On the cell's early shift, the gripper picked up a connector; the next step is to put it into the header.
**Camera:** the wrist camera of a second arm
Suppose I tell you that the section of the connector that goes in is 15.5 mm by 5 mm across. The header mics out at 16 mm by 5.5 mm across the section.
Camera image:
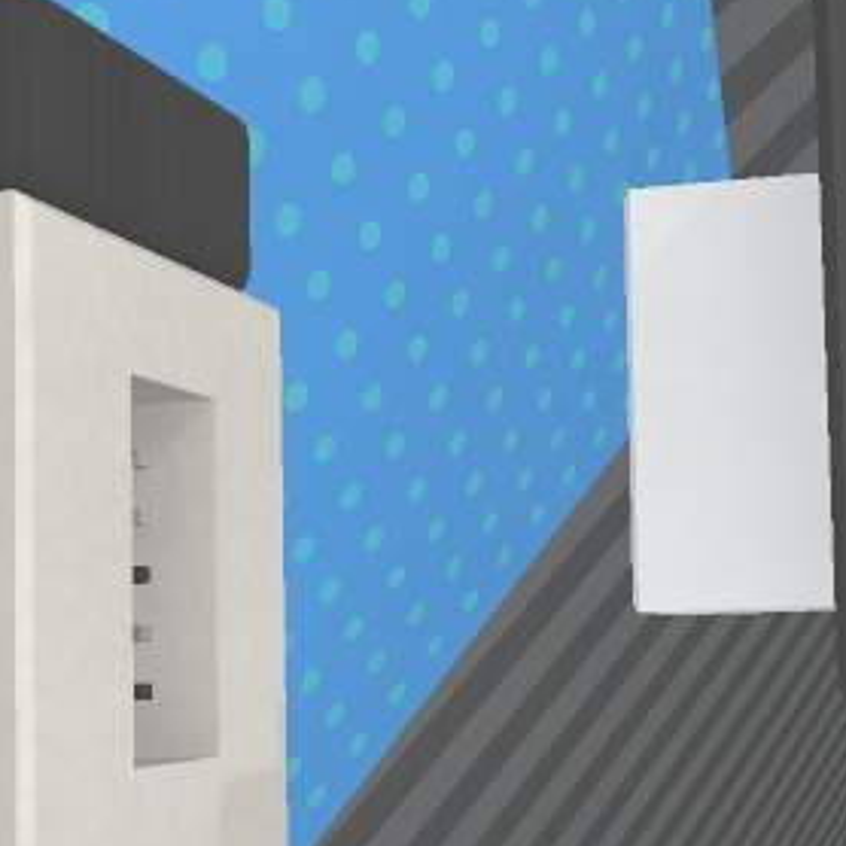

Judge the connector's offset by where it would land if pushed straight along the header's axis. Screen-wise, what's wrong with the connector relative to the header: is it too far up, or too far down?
It's too far up on the screen.
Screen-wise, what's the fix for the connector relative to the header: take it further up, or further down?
Take it further down on the screen.
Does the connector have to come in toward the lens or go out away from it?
out
